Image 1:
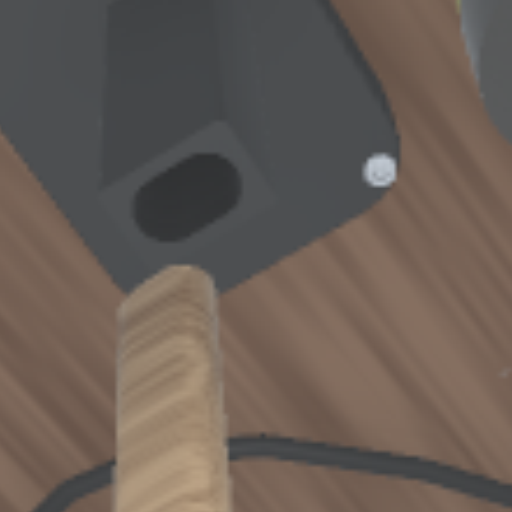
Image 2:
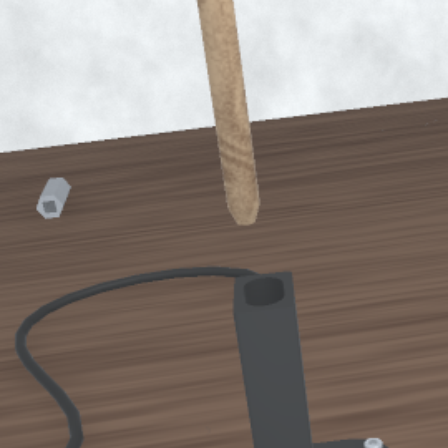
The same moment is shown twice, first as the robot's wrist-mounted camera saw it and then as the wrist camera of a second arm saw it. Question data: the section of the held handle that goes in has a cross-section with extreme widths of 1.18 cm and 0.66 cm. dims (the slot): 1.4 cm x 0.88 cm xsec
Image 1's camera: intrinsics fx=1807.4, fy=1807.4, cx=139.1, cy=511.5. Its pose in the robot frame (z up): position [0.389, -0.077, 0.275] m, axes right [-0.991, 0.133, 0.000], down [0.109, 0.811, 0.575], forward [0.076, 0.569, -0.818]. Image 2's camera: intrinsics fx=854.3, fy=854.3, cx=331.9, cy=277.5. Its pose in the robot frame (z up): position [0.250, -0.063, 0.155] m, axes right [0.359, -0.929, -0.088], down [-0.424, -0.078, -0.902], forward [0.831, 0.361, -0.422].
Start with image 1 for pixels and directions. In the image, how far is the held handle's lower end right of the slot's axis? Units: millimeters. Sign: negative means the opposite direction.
-2.8
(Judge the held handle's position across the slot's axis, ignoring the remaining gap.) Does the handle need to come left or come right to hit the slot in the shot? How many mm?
Right, 2.8 mm
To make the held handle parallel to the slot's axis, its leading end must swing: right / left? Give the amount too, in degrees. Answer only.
0 degrees
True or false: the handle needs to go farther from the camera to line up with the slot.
False
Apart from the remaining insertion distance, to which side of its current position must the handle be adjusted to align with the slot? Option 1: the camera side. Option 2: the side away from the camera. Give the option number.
1
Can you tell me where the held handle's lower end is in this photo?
(166, 287)
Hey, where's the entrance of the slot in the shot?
(187, 198)
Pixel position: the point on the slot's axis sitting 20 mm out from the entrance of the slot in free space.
(190, 276)
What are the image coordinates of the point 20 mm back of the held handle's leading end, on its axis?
(168, 377)
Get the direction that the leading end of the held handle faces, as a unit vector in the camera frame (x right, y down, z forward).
[0.00, -0.57, 0.82]
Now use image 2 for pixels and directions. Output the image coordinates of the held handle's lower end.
(246, 218)
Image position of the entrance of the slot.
(263, 291)
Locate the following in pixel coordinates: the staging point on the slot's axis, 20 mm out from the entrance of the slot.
(251, 203)
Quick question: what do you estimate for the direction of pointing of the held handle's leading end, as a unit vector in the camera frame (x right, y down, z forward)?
[0.09, 0.90, 0.42]
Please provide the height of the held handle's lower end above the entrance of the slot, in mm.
15.2
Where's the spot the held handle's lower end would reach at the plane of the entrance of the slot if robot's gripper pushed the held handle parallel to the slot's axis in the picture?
(255, 283)
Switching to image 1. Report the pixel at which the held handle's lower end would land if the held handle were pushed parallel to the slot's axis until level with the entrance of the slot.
(164, 227)
